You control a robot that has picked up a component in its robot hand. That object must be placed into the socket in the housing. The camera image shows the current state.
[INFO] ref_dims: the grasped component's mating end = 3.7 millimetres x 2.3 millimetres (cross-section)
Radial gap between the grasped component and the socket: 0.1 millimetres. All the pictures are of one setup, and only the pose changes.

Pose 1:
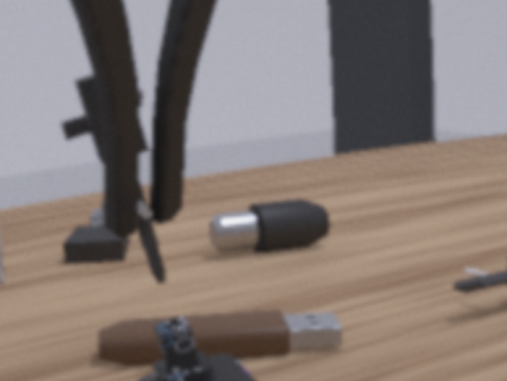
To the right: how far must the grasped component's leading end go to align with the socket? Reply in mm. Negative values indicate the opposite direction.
0.0

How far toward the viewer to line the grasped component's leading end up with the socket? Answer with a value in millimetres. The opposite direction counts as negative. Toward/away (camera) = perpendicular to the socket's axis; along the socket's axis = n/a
0.0
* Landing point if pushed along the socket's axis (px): (171, 324)

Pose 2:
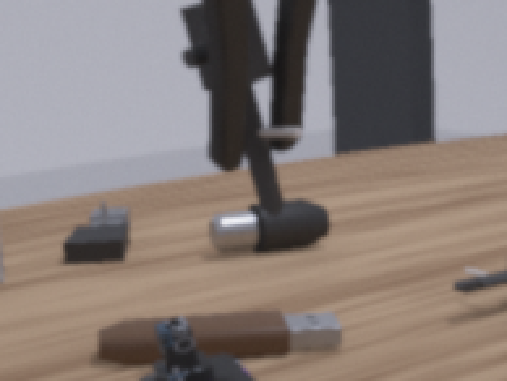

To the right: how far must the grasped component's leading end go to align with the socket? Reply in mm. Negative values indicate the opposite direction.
-21.1

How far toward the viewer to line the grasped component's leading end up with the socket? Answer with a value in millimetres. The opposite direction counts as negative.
-2.0
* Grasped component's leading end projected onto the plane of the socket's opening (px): (292, 301)

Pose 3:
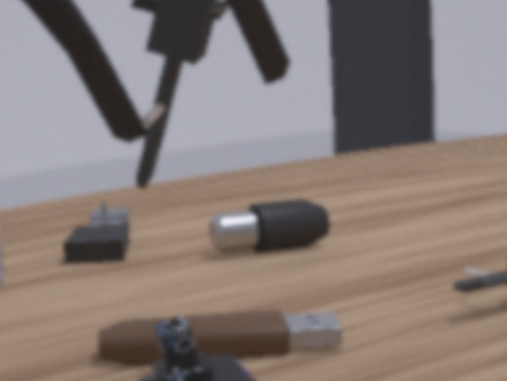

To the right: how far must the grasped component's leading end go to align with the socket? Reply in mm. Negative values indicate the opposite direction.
-0.8

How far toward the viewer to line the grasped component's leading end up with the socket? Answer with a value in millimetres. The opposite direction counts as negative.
-5.1
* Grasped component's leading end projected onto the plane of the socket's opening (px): (178, 332)

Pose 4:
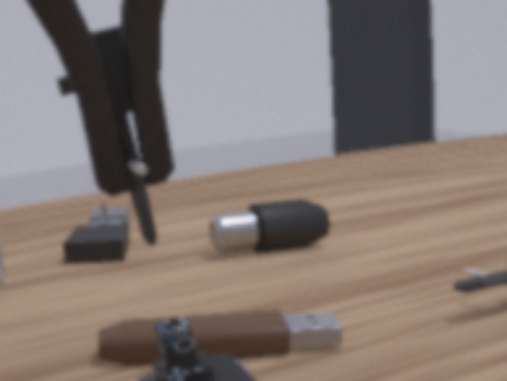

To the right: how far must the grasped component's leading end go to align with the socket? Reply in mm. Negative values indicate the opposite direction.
0.0

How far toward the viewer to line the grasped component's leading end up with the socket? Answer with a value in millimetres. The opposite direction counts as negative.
0.0
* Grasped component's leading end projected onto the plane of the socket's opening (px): (171, 324)

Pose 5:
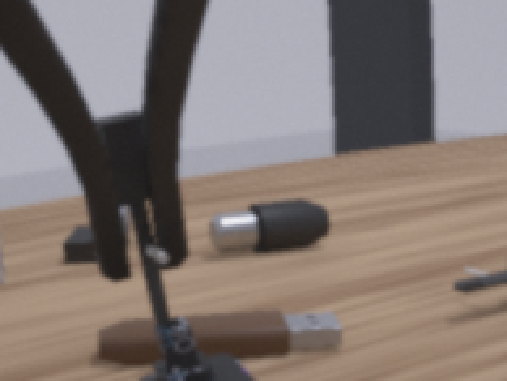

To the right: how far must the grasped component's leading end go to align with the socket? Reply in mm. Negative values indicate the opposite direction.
1.5

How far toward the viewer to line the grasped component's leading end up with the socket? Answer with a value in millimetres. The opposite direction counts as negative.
0.2
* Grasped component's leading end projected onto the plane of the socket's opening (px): (163, 326)

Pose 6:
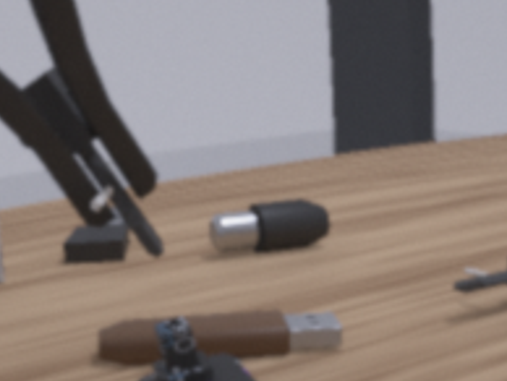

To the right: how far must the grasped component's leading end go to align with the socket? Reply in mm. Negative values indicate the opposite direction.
-1.0

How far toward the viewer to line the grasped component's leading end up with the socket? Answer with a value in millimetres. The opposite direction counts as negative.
3.3
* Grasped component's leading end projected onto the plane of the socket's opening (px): (176, 317)

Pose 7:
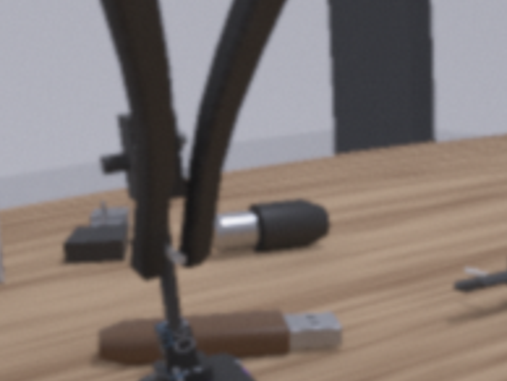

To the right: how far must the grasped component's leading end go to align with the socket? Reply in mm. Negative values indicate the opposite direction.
-0.3

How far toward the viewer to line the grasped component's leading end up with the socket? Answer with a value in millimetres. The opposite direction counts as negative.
-3.0
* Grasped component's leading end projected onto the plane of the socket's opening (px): (174, 329)

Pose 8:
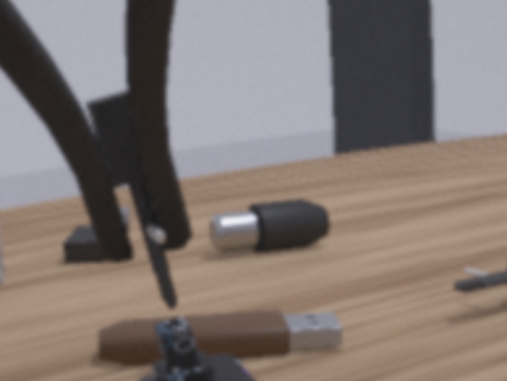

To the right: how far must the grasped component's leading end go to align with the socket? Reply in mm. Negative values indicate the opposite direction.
-0.8

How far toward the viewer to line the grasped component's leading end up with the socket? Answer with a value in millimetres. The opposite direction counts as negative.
-3.8
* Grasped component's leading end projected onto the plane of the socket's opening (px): (177, 330)
